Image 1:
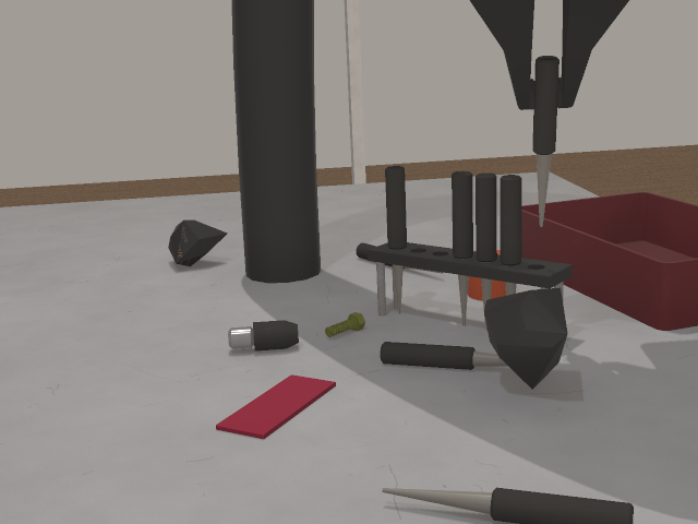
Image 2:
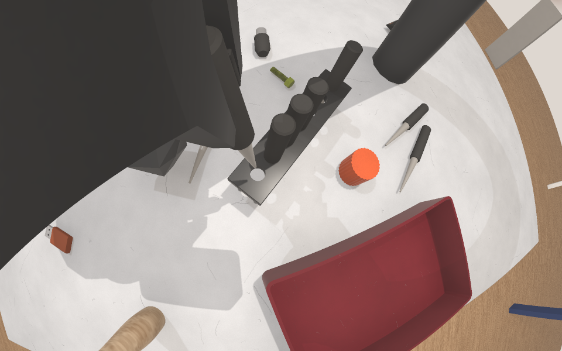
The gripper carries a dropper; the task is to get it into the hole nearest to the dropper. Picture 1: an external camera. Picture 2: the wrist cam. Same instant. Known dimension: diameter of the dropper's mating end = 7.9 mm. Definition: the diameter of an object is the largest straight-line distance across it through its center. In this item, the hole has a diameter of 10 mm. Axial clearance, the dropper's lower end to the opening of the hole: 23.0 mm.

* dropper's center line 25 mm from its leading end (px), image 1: (542, 182)
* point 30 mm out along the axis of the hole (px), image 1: (536, 212)
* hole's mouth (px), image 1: (536, 267)
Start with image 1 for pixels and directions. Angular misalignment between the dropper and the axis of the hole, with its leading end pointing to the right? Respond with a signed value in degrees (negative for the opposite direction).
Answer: -1.4
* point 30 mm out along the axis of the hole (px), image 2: (260, 159)
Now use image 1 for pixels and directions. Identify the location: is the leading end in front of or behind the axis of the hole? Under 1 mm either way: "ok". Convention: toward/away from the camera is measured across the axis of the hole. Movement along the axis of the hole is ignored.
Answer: in front
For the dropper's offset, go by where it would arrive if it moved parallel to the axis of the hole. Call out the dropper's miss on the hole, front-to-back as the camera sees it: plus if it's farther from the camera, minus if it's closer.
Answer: -2.1 mm
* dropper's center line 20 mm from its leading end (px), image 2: (248, 154)
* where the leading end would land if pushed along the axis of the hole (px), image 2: (253, 176)
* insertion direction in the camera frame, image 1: [0.04, 0.96, 0.26]
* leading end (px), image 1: (541, 226)
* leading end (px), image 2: (255, 166)
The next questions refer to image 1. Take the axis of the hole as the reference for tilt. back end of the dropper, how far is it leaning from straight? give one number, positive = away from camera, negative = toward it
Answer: -10.3°
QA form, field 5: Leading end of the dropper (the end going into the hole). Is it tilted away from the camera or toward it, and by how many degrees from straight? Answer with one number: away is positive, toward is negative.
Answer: 10.3°
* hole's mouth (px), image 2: (257, 173)
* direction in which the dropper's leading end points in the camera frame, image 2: [0.03, 0.24, 0.97]
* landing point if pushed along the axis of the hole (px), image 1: (540, 268)
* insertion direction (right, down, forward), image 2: [-0.15, 0.23, 0.96]
